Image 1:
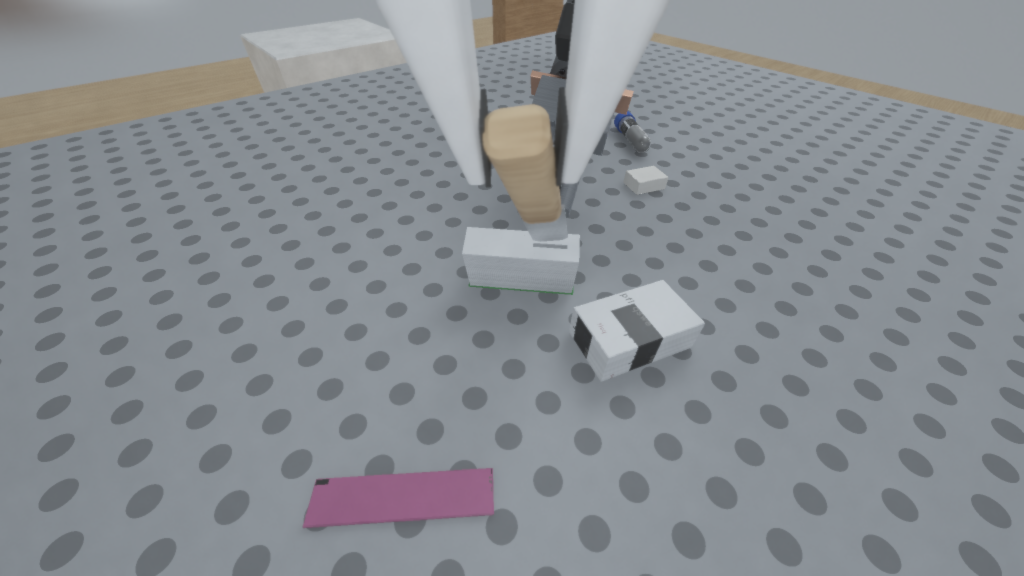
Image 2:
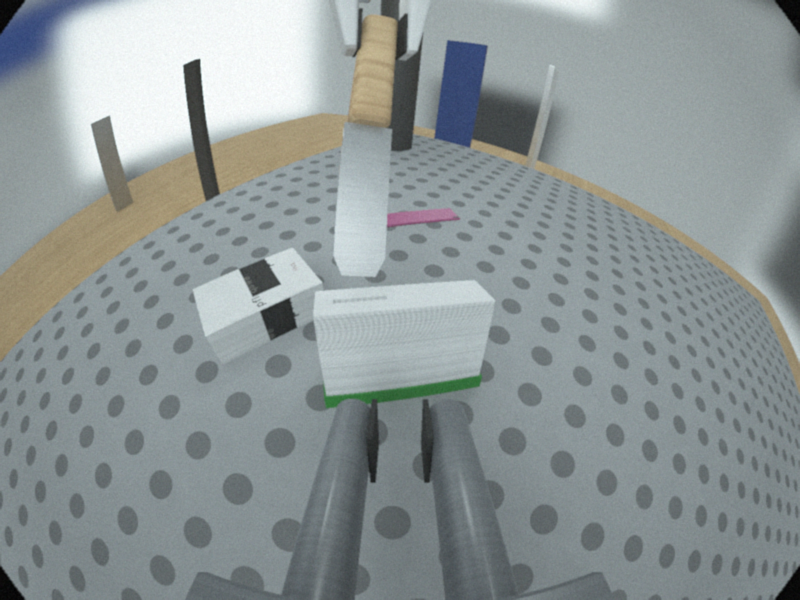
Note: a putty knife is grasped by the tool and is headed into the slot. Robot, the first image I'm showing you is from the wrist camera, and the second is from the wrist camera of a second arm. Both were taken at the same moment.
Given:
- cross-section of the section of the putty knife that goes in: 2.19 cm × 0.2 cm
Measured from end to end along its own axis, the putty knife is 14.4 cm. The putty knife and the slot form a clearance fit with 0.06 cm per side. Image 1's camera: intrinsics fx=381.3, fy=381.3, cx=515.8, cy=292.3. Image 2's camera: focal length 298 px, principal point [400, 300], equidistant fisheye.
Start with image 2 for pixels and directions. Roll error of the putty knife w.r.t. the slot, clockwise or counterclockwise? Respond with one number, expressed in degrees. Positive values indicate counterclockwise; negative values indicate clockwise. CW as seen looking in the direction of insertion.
6
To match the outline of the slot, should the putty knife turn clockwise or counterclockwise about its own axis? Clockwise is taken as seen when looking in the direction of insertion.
Clockwise
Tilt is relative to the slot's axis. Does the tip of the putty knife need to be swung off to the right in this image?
Yes.
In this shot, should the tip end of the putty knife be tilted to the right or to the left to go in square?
It should be tilted to the right.
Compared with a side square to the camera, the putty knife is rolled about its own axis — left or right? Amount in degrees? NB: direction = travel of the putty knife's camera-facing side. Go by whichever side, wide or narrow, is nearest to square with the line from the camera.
Right, 11°
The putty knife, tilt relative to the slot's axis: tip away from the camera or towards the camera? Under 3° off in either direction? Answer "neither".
Towards
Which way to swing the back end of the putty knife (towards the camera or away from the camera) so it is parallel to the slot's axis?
Towards
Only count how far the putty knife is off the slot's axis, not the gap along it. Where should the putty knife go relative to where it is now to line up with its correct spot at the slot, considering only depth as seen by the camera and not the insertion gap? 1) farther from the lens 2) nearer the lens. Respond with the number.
2
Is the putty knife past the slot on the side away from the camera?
Yes
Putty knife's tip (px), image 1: [551, 240]
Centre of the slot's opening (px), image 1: [550, 245]
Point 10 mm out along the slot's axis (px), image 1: [551, 237]
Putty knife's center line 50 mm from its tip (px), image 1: [544, 219]
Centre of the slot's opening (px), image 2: [360, 299]
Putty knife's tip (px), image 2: [358, 276]
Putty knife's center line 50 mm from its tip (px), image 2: [365, 162]
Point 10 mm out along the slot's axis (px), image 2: [359, 277]
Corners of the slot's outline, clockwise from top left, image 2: [332, 299], [386, 295], [387, 299], [332, 303]
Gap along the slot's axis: 9.8 mm
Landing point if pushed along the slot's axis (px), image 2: [359, 297]
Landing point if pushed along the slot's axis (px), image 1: [550, 248]
